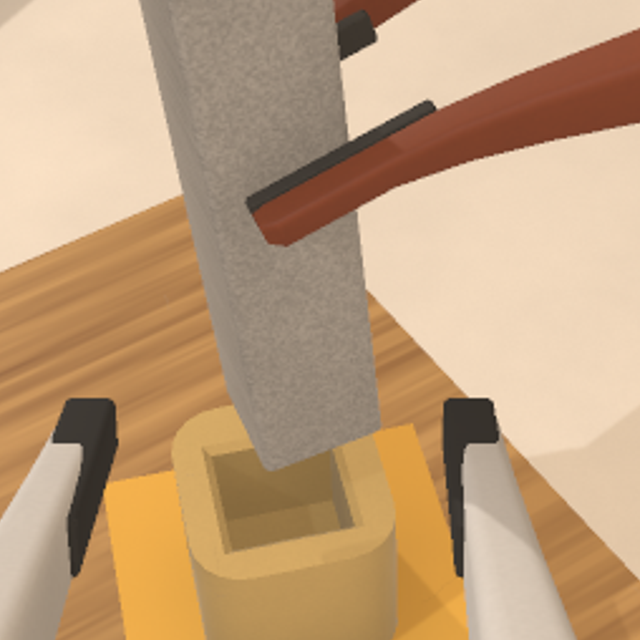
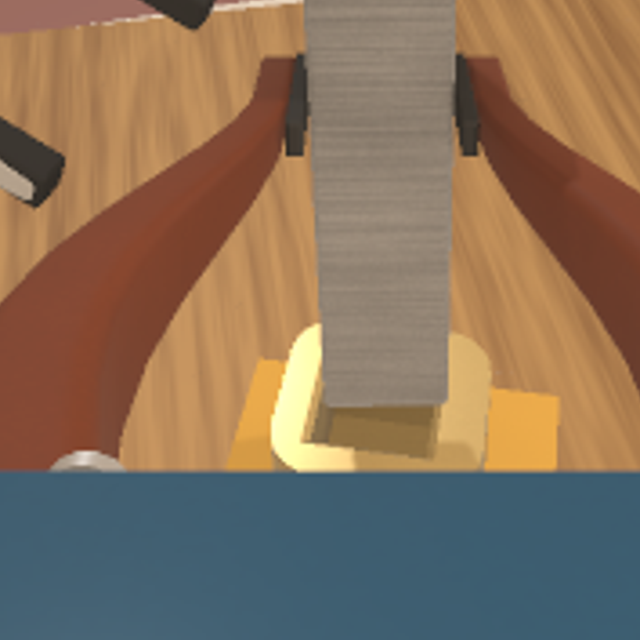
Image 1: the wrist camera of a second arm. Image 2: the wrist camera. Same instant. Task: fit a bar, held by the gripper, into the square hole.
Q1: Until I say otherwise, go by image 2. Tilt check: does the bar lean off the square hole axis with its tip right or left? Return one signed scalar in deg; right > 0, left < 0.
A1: 0
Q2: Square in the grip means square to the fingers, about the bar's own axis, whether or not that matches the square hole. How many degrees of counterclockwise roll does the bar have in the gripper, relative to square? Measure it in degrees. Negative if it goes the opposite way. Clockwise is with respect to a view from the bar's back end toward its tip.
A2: 0
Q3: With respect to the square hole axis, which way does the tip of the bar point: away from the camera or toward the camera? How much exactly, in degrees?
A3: Toward, 4 deg
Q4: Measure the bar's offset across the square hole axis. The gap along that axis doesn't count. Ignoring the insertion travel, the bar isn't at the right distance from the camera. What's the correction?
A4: Move it farther from the camera.
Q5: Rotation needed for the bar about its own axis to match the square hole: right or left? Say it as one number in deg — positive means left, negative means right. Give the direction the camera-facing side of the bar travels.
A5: +9
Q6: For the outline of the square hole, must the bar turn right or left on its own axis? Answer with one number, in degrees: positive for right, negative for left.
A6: -9
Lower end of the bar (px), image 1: [303, 406]
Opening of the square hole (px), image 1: [281, 485]
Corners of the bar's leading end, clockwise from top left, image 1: [224, 385], [337, 344], [384, 429], [266, 473]
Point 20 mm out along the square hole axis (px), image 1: [273, 406]
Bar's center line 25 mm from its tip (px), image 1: [284, 300]
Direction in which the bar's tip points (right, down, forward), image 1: [0.08, 0.65, 0.75]
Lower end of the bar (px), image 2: [385, 359]
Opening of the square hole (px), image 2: [377, 396]
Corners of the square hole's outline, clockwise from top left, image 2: [331, 344], [441, 358], [427, 452], [309, 437]
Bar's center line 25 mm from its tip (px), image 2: [383, 243]
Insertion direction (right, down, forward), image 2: [0.01, 0.83, 0.56]
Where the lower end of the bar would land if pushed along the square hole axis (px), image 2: [385, 421]
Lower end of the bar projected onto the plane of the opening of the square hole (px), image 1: [308, 469]
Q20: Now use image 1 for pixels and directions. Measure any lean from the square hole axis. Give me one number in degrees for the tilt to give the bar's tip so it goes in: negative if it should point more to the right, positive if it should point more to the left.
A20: +3°
